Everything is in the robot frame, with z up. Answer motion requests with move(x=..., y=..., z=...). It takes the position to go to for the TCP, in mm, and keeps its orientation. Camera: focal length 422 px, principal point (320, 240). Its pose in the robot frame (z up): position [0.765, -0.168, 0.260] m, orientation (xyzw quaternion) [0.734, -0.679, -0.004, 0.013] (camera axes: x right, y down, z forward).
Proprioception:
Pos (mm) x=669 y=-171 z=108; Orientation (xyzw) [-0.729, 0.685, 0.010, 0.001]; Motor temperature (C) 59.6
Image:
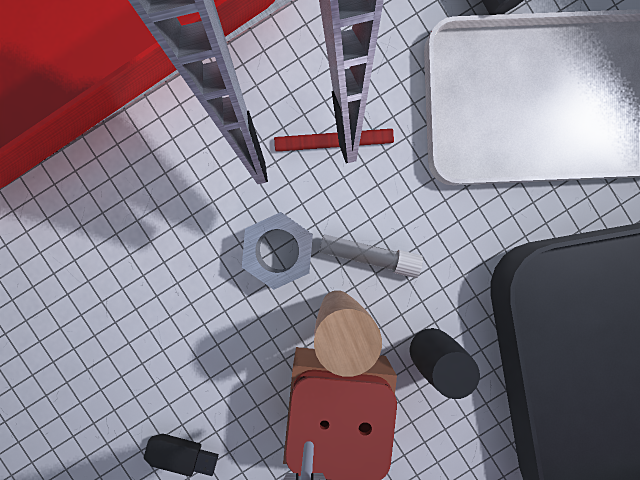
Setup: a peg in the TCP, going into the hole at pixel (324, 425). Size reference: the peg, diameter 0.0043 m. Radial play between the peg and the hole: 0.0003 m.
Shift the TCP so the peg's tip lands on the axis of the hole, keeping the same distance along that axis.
move(x=665, y=-179, z=108)

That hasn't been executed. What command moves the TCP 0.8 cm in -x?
move(x=661, y=-171, z=108)
